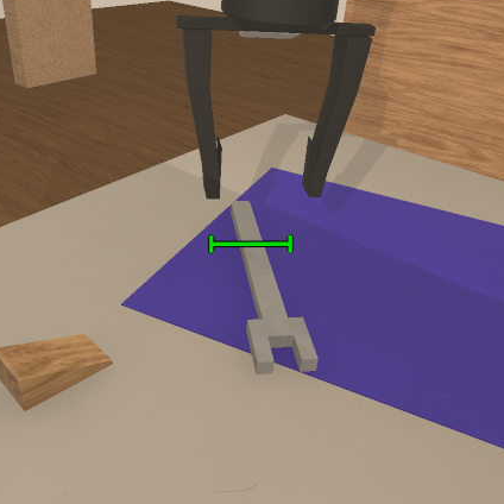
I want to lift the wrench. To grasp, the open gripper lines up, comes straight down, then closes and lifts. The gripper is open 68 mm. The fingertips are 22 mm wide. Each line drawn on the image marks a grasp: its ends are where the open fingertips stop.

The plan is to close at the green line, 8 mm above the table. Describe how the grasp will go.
It's held firmly, and lifts cleanly.
